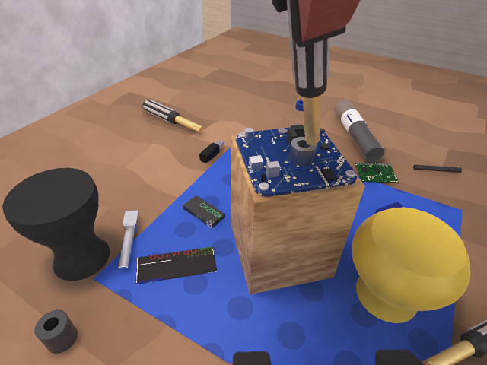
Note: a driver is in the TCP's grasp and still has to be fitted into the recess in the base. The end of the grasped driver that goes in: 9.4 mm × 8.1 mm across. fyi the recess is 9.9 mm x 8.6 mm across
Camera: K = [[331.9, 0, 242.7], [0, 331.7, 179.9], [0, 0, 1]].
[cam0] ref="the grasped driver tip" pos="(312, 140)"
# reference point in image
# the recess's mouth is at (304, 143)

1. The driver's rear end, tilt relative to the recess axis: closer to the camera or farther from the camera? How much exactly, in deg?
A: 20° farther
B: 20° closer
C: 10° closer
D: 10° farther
B
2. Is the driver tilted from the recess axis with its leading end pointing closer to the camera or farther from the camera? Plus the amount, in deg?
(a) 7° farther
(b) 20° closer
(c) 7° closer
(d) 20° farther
d
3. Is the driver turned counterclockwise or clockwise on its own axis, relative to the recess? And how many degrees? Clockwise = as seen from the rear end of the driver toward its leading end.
Can't tell exactly from this view: somewhere between 8° clockwise and 22° counterclockwise. A closer look or another angle would help.
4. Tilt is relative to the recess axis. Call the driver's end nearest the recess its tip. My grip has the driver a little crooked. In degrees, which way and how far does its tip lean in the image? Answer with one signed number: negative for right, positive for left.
-7°
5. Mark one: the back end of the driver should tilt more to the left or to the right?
right
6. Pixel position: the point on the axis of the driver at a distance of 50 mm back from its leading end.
(311, 82)
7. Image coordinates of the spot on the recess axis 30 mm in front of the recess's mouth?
(310, 102)
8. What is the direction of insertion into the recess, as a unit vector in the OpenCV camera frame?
[-0.02, 0.76, 0.65]
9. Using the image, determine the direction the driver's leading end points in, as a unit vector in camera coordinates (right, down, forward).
[0.19, 0.51, 0.84]
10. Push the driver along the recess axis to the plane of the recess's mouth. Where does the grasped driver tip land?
(311, 144)
